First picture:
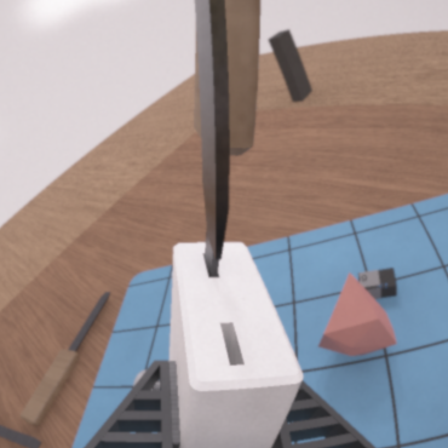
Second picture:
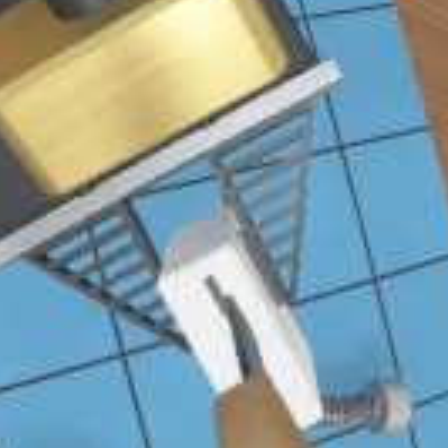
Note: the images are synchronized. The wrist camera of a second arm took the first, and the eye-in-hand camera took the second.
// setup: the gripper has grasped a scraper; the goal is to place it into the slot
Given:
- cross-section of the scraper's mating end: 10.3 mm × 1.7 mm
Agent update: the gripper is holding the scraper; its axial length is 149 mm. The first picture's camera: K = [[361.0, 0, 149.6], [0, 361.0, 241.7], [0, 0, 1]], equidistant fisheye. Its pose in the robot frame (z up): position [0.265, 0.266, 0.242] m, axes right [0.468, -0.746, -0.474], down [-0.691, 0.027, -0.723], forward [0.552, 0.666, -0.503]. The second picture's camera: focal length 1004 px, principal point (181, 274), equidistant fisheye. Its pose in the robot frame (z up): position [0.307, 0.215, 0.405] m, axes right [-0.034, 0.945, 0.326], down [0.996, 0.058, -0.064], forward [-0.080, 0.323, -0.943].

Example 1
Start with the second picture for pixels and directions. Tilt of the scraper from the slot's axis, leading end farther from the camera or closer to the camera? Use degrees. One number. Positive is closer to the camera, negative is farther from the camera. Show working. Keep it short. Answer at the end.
If it were straight, the scraper would be seen about 17° from end-on
It's seen about 16° from end-on
Its rear end leans 17 - 16 = 1° closer to the camera, so its leading end points farther from the camera
Answer: -1
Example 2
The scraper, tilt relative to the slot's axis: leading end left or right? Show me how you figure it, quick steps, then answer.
Leading end at (237, 307)
50 mm back along its center line: (258, 389)
If it were straight, that would be at (240, 400)
The difference has a component of 18.5 px right
At about 6.19 px/mm, that's 18.5 / 6.19 = 3.0 mm
Its rear end leans asin(3.0 / 50) = 3° that way, so its leading end points left
Answer: Left
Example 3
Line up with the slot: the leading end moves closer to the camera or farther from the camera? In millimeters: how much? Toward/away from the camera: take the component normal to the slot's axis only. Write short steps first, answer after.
The second picture: leading end at (237, 307), slot at (219, 297)
The first picture: leading end at (214, 247), slot at (231, 342)
Let g be the gap along the axis, d the offset away from the second picture's camera, and s the offset to the right in the second picture
s ≈ 4.1 mm
In the second picture it looks 2.0 mm out along the axis: 0.29 g + 0.96 d - 0.03 s = 2.0
In the first picture it looks 12.9 mm out along the axis: 0.73 g + 0.67 d + 0.13 s = 12.9
Solving: g = 20.6 mm, d = -4.0 mm
Answer: 4.0 mm farther
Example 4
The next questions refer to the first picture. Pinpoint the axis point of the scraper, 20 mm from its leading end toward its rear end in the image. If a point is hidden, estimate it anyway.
(213, 104)
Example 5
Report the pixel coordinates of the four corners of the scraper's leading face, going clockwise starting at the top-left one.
(207, 236), (212, 235), (221, 259), (215, 259)
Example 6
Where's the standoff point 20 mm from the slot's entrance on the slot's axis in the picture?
(247, 245)
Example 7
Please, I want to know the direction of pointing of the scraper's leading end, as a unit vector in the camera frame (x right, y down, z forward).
[0.07, 0.88, 0.48]
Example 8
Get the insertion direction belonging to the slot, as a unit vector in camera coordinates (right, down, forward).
[0.00, 0.88, 0.48]
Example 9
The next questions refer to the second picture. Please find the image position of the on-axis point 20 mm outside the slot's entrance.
(218, 324)
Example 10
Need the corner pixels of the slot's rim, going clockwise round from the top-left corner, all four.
(202, 279), (212, 273), (235, 315), (225, 320)
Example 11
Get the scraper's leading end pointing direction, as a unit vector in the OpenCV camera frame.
[-0.01, -0.23, 0.97]
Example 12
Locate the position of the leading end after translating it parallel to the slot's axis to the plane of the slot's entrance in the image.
(236, 280)
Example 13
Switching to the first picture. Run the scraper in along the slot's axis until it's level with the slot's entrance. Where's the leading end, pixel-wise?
(202, 350)
